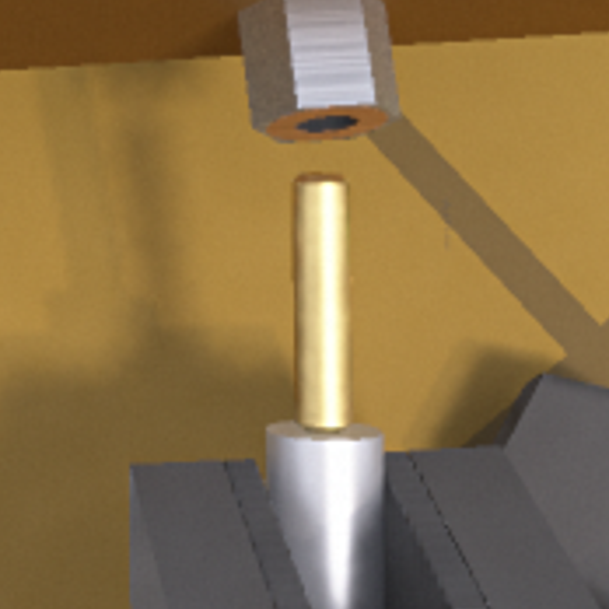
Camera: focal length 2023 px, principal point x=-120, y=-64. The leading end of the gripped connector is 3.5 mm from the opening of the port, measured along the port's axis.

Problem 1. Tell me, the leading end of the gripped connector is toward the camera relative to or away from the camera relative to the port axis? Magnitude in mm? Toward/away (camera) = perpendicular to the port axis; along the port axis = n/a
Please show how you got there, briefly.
Tip at x=320, y=173, port at x=326, y=123
Gap along the axis ≈ 3.5 mm
Pushed straight in, it lands at x=314, y=126
Its miss has a component of 1.2 px away from the camera
Scale that way ≈ 3.66 px/mm
Offset = 1.2 / 3.66 = 0.3 mm
Answer: away, 0.3 mm
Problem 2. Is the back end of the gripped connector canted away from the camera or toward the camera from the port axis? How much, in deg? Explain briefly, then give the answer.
If it were straight, the gripped connector would be seen about 76° from end-on
It's seen about 93° from end-on
Its back end leans 93 - 76 = 17° away from the camera, so its tip points toward the camera
Answer: away, 17°
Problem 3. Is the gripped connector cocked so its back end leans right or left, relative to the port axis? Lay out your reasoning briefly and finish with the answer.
Tip at x=320, y=173
20 mm back along its center line: x=324, y=459
If it were straight, that would be at x=359, y=462
The difference has a component of 35.1 px left
At about 14.81 px/mm, that's 35.1 / 14.81 = 2.4 mm
Its back end leans asin(2.4 / 20) = 7° that way, so its tip points right
Answer: left
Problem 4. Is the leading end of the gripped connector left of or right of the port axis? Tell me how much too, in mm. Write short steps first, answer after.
Tip at x=320, y=173, port at x=326, y=123
Gap along the axis ≈ 3.5 mm
Pushed straight in, it lands at x=314, y=126
Its miss has a component of 12.6 px left
Scale that way ≈ 14.28 px/mm
Offset = 12.6 / 14.28 = 0.9 mm
Answer: left, 0.9 mm
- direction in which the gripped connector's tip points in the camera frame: [0.00, -1.00, 0.06]
